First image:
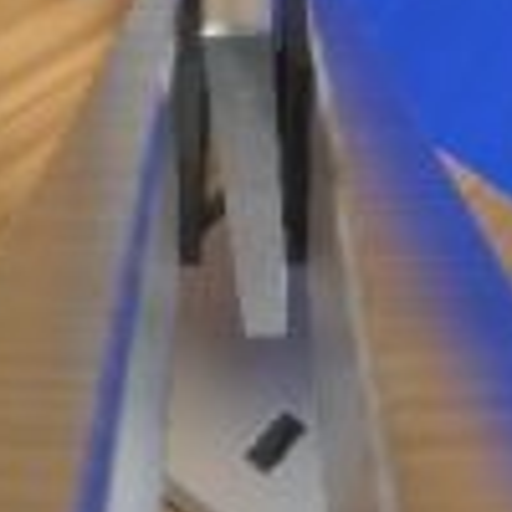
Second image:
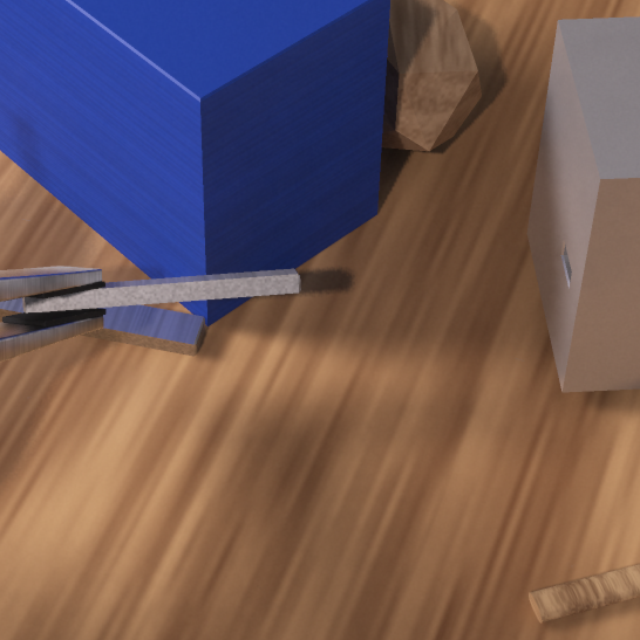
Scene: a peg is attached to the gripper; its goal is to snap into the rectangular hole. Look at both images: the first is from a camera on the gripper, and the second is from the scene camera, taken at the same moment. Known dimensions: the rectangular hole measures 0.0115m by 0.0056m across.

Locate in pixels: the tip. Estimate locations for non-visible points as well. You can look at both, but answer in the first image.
[266, 293]

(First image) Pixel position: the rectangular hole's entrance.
[275, 440]

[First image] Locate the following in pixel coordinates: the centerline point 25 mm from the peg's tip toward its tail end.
[259, 217]

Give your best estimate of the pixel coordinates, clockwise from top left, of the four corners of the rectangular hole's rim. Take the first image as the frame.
[283, 406], [308, 425], [267, 475], [242, 455]

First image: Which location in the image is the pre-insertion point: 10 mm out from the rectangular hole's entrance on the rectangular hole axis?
[276, 426]

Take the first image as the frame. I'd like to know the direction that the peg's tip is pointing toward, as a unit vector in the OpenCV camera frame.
[0.04, 0.50, 0.86]

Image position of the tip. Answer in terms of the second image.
[298, 280]

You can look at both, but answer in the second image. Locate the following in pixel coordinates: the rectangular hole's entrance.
[566, 263]

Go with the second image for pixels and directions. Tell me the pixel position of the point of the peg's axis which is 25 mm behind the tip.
[206, 287]

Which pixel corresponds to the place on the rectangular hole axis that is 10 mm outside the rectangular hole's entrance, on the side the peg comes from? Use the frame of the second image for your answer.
[529, 265]

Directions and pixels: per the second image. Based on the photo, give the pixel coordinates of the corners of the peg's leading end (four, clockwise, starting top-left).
[296, 270], [300, 275], [301, 290], [297, 285]

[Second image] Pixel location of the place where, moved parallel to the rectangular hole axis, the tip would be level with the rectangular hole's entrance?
[565, 268]

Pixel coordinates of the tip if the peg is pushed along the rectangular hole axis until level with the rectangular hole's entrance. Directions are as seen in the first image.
[266, 435]

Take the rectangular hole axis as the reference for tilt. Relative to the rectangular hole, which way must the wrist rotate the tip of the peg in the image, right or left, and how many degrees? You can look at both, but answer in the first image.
Left, 2 degrees

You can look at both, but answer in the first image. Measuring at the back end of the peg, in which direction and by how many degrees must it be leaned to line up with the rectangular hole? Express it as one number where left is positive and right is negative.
-2°

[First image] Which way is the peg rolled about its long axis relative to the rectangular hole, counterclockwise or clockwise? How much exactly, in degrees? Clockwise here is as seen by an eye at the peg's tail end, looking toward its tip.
39° counterclockwise

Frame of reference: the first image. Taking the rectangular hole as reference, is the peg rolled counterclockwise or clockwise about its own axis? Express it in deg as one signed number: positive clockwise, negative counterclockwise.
-39

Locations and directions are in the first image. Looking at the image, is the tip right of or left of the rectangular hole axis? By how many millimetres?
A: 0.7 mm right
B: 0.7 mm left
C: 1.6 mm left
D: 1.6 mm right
C

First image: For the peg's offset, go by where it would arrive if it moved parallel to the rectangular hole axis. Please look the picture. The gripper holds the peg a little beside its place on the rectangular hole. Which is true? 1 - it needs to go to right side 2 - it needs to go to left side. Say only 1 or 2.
1

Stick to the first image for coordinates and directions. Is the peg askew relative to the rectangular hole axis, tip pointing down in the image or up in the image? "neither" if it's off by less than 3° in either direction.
neither

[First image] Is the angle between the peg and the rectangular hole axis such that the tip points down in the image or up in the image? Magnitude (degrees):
1° up
